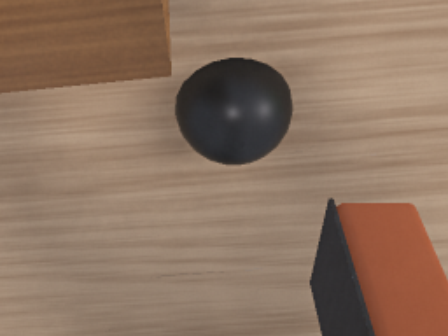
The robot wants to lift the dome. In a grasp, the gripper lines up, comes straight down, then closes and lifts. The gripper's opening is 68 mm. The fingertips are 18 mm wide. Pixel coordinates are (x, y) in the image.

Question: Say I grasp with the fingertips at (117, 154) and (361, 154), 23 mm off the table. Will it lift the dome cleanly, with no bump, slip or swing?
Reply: No.
